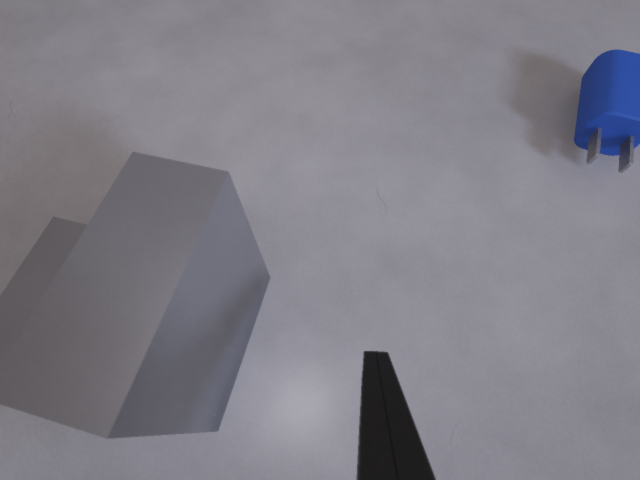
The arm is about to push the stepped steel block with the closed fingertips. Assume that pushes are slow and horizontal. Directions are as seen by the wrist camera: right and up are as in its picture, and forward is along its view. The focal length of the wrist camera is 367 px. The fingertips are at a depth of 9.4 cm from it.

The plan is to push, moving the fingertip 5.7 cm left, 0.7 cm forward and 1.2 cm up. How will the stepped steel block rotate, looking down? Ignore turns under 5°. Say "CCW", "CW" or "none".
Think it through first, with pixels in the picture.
The push goes from (374, 362) to (163, 308).
In the picture, it goes mostly left.
The center of mass is at (152, 311). Projected to the push's height, it's at (134, 299).
The push's line passes through the center of mass.
Pushing left, through the center of mass, slides it with almost no turn.
Answer: none

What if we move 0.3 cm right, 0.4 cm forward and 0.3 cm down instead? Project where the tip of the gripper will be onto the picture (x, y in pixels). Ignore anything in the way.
(381, 368)

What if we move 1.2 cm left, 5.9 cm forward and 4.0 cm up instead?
(324, 218)

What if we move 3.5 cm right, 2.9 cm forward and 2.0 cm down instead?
(465, 393)

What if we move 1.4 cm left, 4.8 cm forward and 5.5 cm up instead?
(320, 177)
